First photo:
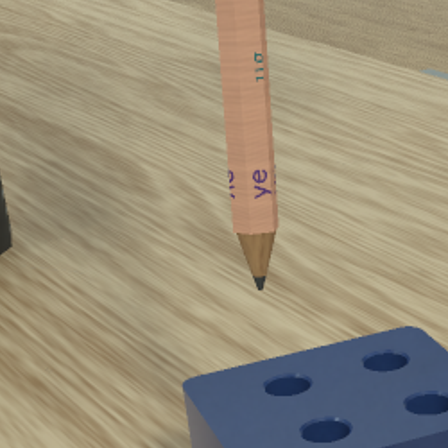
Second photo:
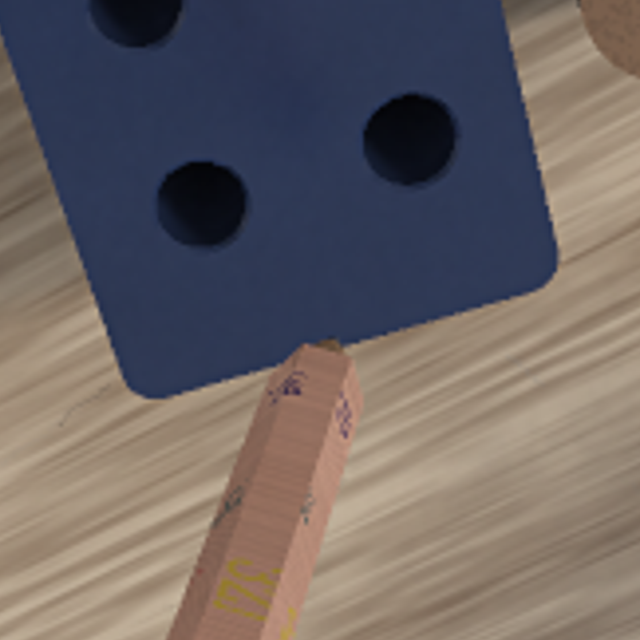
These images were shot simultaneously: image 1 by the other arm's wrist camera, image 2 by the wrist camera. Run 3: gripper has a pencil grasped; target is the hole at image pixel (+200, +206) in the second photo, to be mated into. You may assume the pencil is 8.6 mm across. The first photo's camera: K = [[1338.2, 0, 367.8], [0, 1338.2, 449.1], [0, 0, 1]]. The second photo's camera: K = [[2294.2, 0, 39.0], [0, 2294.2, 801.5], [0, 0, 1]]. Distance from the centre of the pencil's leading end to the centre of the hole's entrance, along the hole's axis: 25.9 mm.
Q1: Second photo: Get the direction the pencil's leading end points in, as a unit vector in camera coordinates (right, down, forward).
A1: [0.23, -0.54, 0.81]

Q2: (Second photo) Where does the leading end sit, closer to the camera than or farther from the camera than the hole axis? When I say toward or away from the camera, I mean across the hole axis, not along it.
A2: Farther

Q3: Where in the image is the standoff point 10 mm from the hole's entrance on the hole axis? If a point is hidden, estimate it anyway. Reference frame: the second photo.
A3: (199, 245)

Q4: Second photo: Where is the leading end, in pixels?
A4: (333, 341)

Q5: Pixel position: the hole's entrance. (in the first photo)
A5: (287, 384)

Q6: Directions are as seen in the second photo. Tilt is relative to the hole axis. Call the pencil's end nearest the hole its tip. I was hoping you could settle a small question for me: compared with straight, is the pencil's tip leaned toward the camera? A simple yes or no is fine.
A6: No

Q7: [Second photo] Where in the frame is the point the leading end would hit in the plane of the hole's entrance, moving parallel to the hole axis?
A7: (323, 233)

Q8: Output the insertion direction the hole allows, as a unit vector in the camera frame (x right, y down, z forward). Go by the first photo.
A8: [0.07, 0.87, 0.49]

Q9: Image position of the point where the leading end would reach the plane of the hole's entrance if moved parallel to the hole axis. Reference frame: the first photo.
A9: (275, 414)

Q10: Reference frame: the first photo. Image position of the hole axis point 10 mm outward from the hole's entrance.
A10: (282, 339)

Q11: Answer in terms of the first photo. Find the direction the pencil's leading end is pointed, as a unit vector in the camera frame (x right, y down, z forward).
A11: [0.04, 0.94, 0.34]

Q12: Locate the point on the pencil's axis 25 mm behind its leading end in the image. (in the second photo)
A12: (293, 455)

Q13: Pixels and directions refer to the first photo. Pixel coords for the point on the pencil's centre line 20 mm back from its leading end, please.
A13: (252, 179)

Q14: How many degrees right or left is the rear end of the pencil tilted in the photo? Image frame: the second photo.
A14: 10° left.

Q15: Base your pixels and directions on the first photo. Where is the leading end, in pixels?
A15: (260, 290)

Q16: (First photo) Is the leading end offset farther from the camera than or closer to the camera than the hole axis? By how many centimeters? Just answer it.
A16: 1.23 cm closer

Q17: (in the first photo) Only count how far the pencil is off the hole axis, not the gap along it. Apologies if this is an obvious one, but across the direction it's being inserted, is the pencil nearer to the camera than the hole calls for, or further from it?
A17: nearer
